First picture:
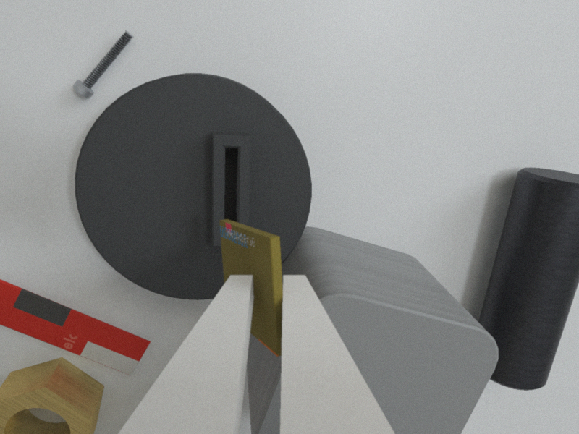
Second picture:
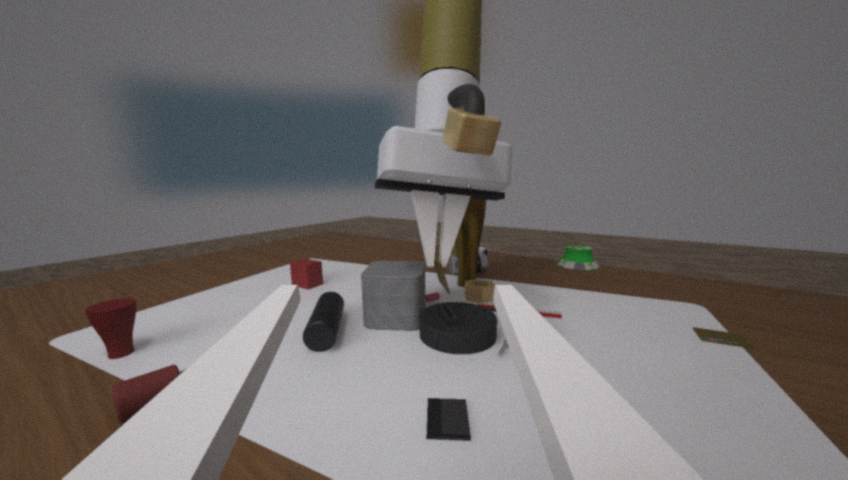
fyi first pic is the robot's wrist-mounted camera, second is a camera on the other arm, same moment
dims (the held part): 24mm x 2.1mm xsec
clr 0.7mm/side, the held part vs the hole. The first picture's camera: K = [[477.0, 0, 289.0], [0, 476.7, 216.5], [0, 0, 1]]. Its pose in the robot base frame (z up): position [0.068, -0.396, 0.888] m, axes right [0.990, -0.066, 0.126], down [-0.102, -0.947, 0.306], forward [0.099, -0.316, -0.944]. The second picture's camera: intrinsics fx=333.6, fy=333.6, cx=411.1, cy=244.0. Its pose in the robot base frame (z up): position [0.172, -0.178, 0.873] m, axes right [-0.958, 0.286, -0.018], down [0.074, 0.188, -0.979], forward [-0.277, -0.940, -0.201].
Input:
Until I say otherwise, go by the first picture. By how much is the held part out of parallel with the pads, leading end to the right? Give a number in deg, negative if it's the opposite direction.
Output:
-26
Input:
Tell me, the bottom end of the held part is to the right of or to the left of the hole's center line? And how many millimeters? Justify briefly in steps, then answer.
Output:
Leading end at x=226, y=266, hole at x=230, y=193
Gap along the axis ≈ 16.8 mm
Pushed straight in, it lands at x=226, y=242
Its miss has a component of 5.1 px to the left
Scale that way ≈ 3.55 px/mm
Offset = 5.1 / 3.55 = 1.4 mm
So: Left, 1.4 mm
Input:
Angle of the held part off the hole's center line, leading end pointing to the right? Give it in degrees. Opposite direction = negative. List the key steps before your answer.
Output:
Leading end at x=226, y=266
30 mm back along its center line: x=274, y=295
If it were straight, that would be at x=226, y=327
The difference has a component of 48.4 px to the right
At about 5.08 px/mm, that's 48.4 / 5.08 = 9.5 mm
Its rear end leans asin(9.5 / 30) = 18° that way, so its leading end points to the left
So: -18
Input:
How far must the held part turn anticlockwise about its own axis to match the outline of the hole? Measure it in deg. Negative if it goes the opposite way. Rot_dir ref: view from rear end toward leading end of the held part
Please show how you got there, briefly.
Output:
Across its leading end, its midline runs from x=223, y=219 to x=230, y=311
Matched to the hole, that would run from x=225, y=219 to x=227, y=311
So it's rolled about 3° anticlockwise
So: -3
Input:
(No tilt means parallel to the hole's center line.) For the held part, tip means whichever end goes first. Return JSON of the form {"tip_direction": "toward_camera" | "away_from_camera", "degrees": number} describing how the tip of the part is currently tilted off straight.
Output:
{"tip_direction": "away_from_camera", "degrees": 11}
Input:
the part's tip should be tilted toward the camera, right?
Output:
yes
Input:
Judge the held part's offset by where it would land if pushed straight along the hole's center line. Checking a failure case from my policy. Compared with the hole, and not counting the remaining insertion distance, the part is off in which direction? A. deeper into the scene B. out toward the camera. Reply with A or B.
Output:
A
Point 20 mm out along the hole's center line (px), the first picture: x=231, y=215
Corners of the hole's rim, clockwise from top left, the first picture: x=225, y=148, x=238, y=148, x=236, y=236, x=224, y=236
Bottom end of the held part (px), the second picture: x=444, y=286
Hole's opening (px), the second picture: x=447, y=310
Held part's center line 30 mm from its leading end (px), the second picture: x=435, y=258
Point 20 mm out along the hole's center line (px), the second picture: x=447, y=288
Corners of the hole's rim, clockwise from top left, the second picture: x=442, y=305, x=445, y=305, x=454, y=316, x=450, y=316
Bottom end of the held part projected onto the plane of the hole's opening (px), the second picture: x=444, y=304
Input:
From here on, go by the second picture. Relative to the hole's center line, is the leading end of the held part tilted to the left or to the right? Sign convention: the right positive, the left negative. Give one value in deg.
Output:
14
